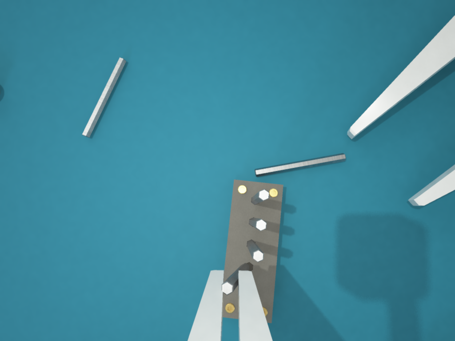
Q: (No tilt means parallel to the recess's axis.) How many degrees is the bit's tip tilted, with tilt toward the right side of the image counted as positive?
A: 9°
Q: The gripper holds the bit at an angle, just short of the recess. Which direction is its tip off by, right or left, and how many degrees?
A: Right, 9 degrees
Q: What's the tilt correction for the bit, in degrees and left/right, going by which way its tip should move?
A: 9° left
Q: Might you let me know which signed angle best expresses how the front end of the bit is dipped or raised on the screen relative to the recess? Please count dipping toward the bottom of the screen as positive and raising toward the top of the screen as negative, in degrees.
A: +2°
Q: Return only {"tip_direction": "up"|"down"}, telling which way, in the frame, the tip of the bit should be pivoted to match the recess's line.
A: {"tip_direction": "up"}
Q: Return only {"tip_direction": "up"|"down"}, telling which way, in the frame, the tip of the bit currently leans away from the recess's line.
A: {"tip_direction": "down"}
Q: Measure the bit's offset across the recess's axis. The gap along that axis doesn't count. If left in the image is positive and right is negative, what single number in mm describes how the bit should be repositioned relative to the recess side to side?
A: -2.1 mm
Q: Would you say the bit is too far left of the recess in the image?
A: Yes
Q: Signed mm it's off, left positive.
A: 2.1 mm
